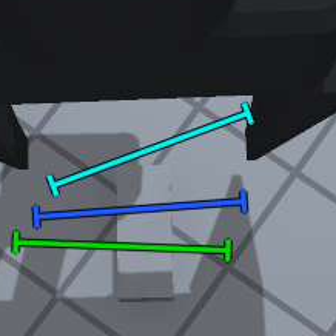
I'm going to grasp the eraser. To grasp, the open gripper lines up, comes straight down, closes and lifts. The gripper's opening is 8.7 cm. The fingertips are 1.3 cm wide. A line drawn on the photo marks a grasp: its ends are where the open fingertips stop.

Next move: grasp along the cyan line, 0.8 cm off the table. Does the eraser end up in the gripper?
No.
